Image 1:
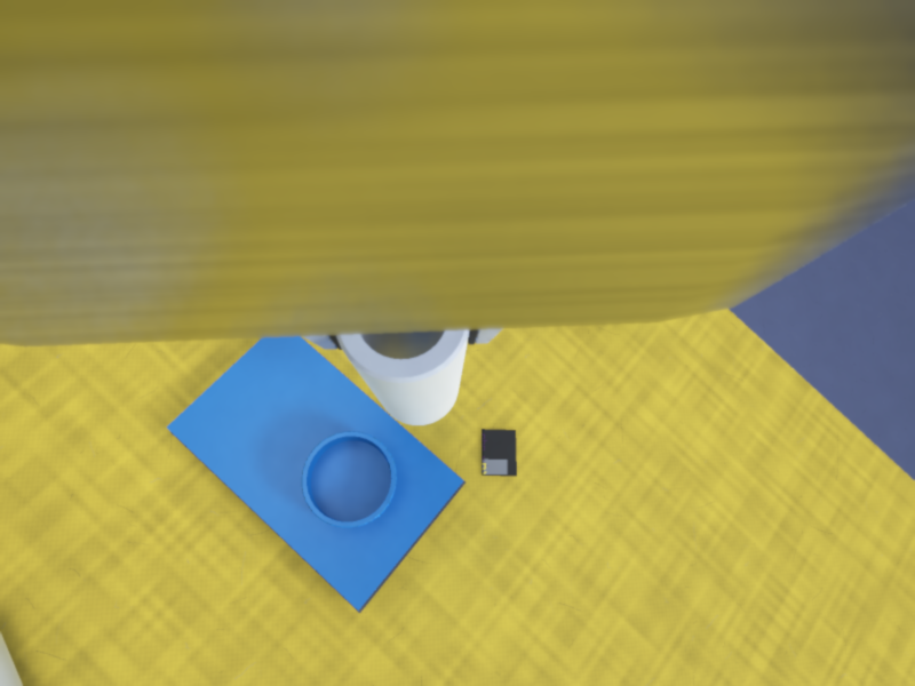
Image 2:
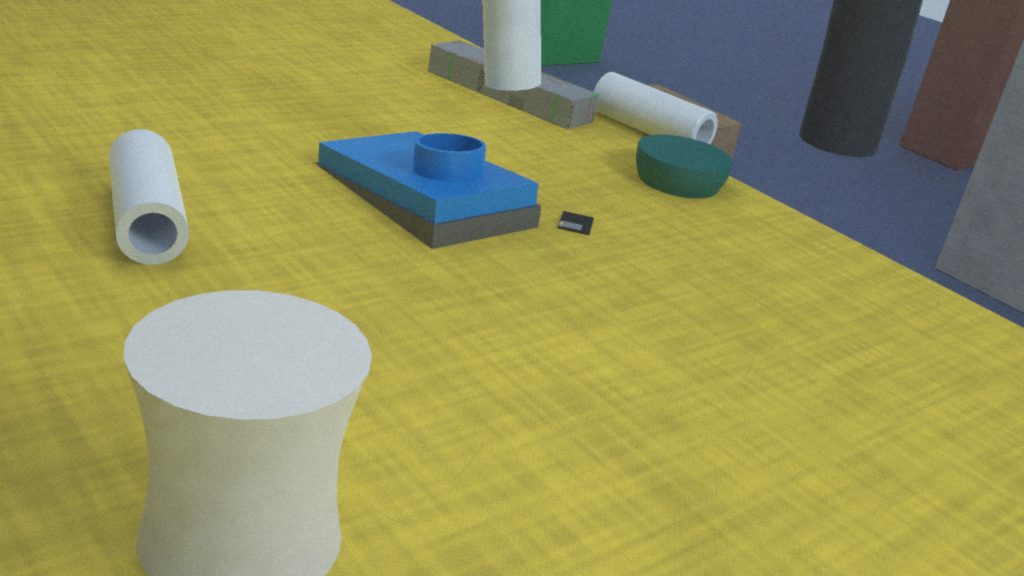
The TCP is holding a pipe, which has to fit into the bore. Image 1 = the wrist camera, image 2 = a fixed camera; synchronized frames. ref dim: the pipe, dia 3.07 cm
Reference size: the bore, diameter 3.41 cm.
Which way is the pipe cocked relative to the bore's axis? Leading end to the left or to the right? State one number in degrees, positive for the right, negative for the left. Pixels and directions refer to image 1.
6
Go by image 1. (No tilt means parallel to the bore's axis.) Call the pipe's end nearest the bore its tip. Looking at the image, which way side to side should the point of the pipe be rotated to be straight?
Left
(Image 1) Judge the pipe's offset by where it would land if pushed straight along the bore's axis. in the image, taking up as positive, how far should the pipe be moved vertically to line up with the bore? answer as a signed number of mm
-32 mm
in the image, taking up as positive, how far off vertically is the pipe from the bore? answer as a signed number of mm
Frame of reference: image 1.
+32 mm
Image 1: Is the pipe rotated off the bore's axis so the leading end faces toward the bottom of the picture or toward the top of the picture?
Up
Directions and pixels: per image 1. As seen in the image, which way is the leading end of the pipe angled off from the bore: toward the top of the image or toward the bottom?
top
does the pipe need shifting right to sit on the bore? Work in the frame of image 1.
no
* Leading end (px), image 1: (418, 384)
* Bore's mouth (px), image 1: (349, 478)
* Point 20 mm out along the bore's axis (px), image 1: (345, 473)
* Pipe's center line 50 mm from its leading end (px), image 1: (411, 354)
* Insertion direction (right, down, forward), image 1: [-0.10, 0.32, 0.94]
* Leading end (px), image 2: (513, 83)
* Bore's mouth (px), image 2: (450, 142)
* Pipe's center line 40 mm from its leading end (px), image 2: (511, 9)
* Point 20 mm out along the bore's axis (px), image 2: (453, 105)
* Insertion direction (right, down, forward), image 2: [-0.09, 0.92, 0.39]
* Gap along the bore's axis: 29 mm
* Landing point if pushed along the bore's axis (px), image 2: (508, 134)
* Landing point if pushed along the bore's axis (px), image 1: (414, 401)
